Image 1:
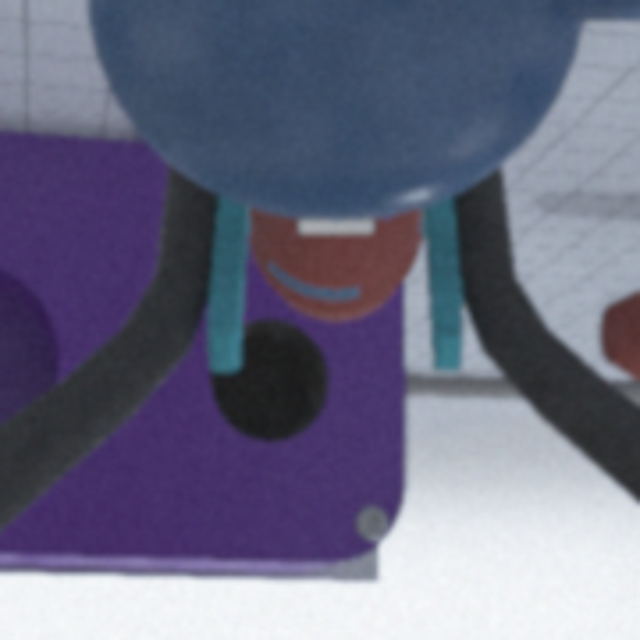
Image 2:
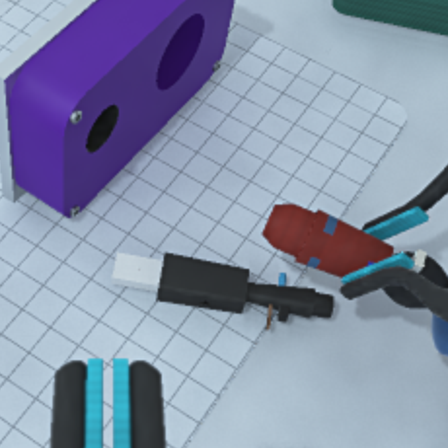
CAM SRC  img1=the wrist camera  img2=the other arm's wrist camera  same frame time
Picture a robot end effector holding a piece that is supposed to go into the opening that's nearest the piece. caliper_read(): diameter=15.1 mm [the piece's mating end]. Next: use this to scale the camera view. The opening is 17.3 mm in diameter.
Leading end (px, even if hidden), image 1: (335, 265)
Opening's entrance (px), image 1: (270, 379)
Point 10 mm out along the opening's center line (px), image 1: (283, 367)
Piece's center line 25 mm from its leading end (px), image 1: (335, 183)
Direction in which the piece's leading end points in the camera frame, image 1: [0.01, 0.48, 0.88]
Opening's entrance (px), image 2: (102, 128)
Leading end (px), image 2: (268, 219)
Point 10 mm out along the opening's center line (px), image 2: (127, 143)
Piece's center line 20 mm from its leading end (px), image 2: (328, 244)
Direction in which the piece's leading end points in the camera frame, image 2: [-0.91, -0.40, 0.14]
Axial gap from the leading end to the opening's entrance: 61.8 mm
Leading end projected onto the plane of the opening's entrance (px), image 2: (110, 124)
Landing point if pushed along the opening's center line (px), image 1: (240, 363)

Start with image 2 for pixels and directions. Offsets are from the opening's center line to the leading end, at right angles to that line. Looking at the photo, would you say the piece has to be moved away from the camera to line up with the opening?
No

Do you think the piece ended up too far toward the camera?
No

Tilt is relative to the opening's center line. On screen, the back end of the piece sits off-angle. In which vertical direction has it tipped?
Up

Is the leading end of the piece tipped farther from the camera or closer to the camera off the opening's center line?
Closer

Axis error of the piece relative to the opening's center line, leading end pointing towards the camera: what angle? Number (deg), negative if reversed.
11

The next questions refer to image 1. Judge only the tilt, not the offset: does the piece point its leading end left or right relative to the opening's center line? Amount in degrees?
13° right

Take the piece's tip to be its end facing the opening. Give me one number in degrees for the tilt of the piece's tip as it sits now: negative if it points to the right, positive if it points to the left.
-13°
